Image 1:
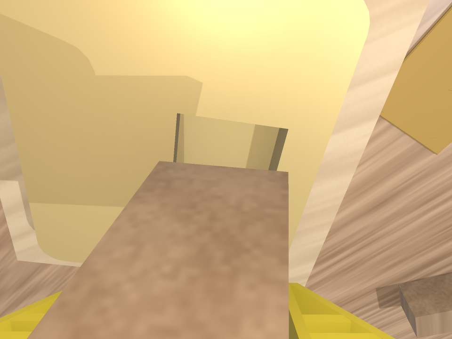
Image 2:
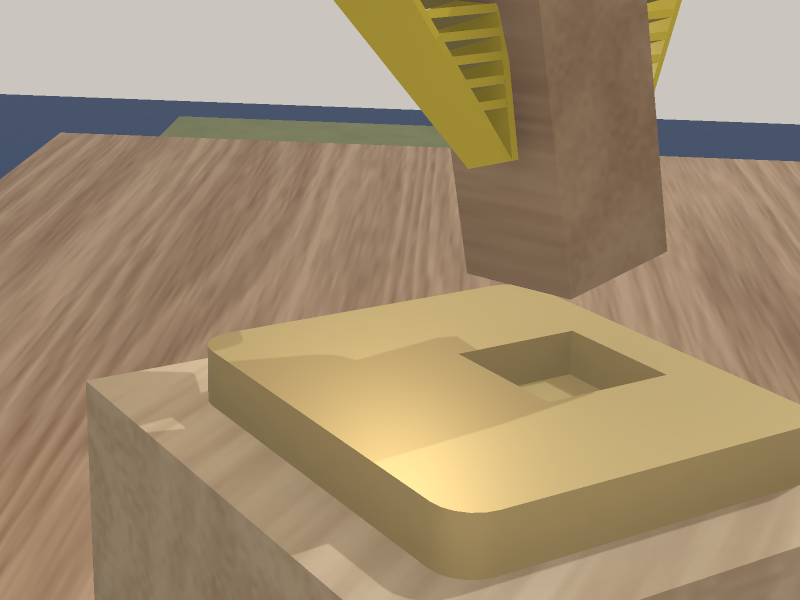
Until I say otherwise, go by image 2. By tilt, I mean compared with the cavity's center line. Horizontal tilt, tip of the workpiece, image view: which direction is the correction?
Left
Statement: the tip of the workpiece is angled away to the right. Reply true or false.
true
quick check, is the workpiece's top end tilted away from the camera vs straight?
no
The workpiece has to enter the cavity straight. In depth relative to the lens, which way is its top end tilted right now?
Toward the lens
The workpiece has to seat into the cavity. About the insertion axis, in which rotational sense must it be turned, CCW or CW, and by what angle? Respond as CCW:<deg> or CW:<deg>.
CW:8.6
